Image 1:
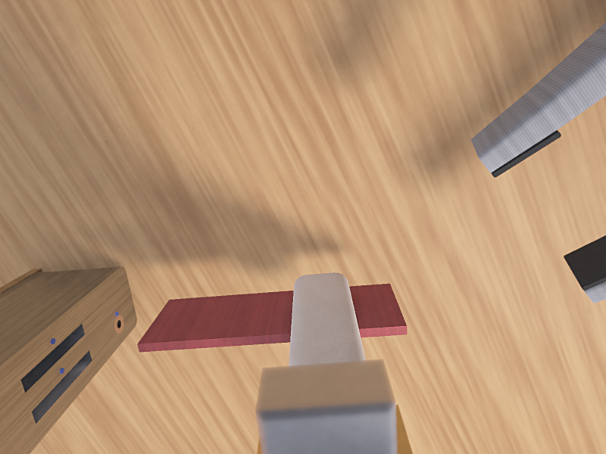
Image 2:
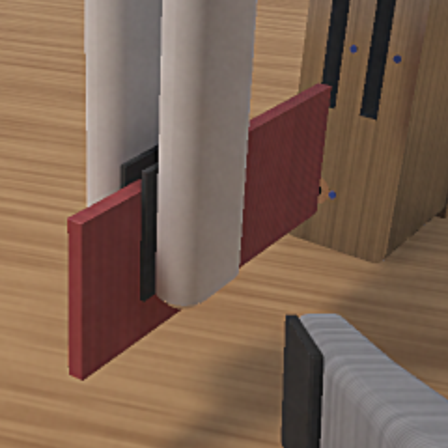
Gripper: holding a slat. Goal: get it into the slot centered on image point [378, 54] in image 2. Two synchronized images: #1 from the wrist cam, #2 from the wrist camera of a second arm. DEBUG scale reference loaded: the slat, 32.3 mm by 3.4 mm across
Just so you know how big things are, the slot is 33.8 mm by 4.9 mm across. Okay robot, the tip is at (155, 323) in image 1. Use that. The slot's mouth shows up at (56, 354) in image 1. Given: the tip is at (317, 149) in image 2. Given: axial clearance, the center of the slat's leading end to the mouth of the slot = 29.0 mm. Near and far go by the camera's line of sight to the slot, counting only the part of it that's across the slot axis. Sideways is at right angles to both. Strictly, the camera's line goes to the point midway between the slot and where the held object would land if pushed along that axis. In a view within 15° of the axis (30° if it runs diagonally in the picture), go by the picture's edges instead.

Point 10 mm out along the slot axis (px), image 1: (84, 352)
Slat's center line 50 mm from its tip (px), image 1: (285, 314)
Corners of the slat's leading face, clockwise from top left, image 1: (168, 299), (170, 306), (138, 352), (136, 343)
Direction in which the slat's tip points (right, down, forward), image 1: [-1.00, 0.08, 0.06]
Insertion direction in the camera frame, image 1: [-0.99, 0.08, 0.07]
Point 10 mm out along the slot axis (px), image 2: (360, 63)
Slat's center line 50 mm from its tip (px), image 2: (203, 221)
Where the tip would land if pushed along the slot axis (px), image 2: (370, 117)
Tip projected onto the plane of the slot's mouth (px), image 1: (82, 327)
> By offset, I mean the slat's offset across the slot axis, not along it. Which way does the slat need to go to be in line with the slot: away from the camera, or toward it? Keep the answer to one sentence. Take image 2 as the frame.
It needs to go toward the camera.
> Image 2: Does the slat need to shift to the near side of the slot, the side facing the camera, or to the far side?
near
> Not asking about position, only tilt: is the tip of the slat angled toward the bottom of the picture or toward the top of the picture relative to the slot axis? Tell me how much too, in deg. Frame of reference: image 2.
Up, 1°
